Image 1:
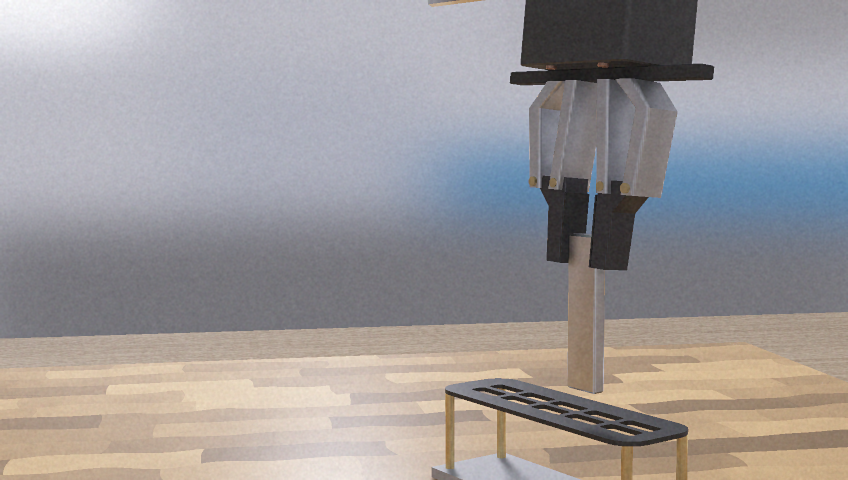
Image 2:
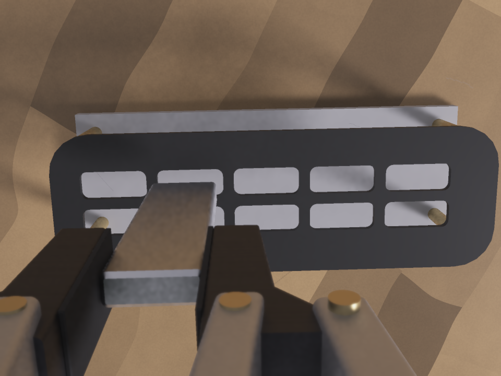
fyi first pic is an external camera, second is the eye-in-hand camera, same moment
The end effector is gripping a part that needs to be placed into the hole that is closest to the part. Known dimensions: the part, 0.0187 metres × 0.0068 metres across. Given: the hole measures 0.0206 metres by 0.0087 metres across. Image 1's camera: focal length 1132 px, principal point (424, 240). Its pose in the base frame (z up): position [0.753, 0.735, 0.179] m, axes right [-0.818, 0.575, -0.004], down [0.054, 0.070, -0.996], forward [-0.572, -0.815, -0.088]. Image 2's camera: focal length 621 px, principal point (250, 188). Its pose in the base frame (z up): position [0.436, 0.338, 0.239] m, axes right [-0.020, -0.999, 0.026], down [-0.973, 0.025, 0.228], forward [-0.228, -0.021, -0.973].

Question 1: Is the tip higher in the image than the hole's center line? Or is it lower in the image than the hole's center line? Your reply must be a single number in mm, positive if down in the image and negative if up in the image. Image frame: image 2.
0
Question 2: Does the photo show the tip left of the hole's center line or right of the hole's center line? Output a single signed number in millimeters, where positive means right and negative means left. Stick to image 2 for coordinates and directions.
-1
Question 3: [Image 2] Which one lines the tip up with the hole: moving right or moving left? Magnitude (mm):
Right, 1 mm
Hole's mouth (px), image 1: (584, 419)
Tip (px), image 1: (585, 390)
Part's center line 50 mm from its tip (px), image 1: (586, 283)
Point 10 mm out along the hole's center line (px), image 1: (584, 398)
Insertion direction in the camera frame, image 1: [0.00, 1.00, 0.09]
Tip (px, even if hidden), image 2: (184, 193)
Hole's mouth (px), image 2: (190, 183)
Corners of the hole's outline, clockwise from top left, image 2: (156, 170), (222, 169), (223, 196), (157, 197)
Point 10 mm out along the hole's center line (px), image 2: (187, 190)
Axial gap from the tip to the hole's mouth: 14 mm
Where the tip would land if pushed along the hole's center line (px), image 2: (187, 182)
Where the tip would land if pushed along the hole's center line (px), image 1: (585, 419)
